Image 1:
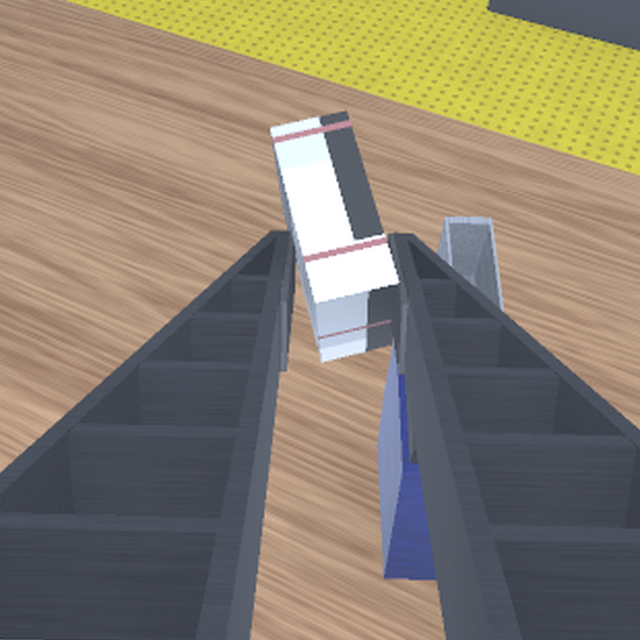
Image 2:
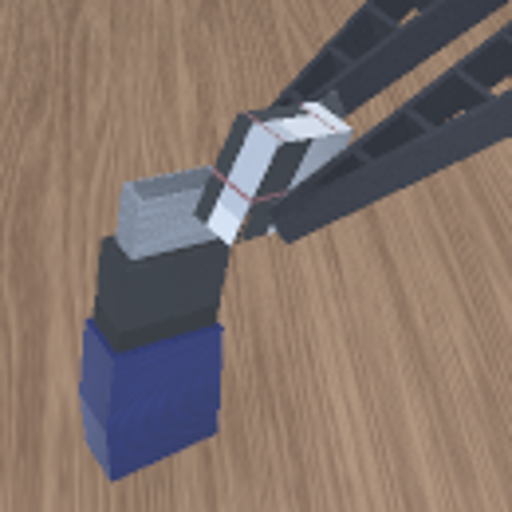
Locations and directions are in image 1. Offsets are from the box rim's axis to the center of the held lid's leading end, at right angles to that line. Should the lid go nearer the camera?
No
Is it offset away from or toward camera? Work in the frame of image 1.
Toward
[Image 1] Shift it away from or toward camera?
Away
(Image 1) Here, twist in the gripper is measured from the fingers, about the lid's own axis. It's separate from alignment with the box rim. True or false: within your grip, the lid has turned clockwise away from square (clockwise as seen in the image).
False
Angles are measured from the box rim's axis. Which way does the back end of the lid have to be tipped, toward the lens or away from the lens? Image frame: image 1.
Away from the lens
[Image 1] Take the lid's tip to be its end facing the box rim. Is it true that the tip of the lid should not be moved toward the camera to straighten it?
No
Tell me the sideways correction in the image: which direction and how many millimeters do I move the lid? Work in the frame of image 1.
Right, 25.4 mm
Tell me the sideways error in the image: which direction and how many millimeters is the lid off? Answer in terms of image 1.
Left, 25.4 mm
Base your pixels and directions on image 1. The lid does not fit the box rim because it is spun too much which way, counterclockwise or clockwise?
counterclockwise
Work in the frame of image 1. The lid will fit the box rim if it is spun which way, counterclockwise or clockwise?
clockwise
